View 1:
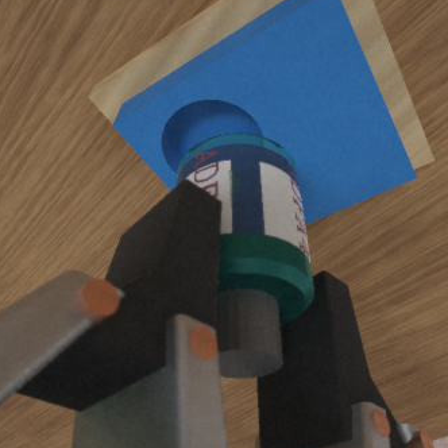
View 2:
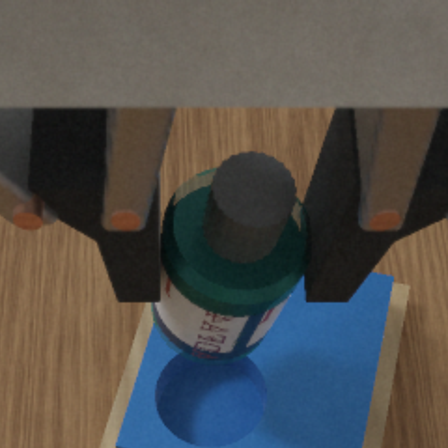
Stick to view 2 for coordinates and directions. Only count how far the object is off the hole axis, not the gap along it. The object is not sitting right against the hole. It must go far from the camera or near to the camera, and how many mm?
Near to the camera, by 11.7 mm.

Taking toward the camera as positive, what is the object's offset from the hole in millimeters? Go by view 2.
-11.7 mm

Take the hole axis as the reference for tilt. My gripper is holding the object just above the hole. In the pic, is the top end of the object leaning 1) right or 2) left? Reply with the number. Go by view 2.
1

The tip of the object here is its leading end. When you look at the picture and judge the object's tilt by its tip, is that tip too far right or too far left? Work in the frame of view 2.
The tip is too far left.

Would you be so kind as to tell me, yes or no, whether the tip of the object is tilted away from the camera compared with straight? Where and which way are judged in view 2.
Yes
